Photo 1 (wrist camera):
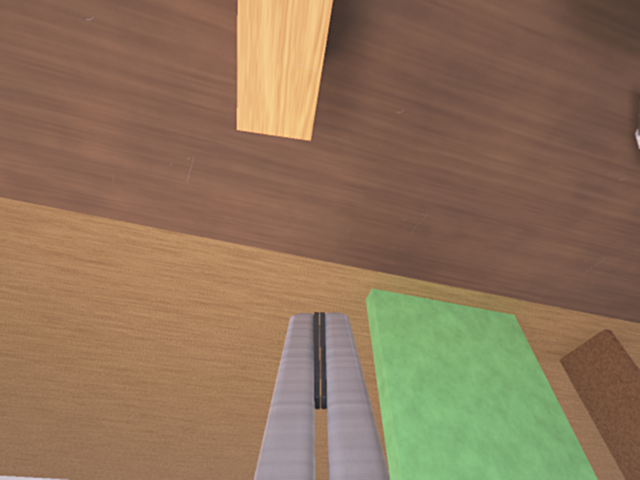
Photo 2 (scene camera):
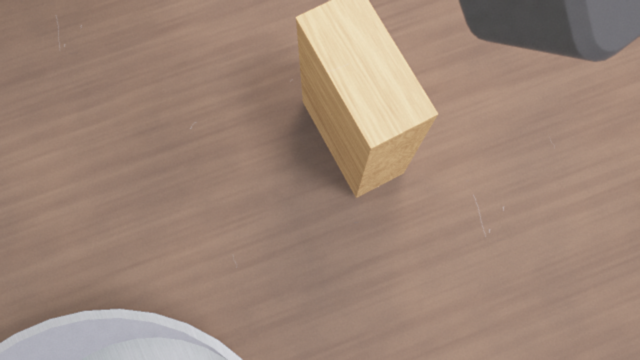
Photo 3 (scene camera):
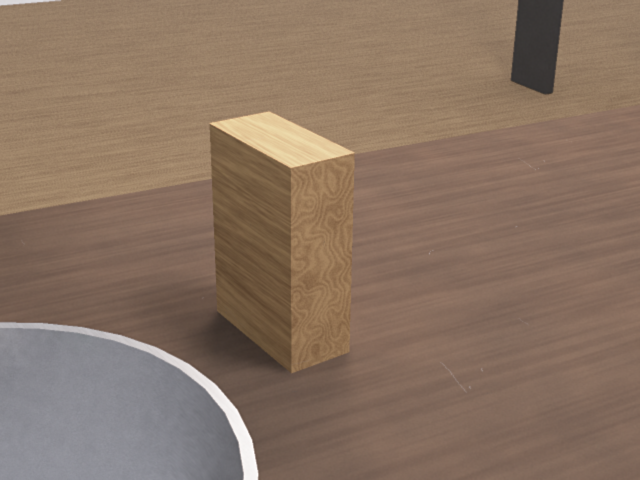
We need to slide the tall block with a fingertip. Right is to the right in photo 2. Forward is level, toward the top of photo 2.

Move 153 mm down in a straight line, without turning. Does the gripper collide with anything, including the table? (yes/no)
yes
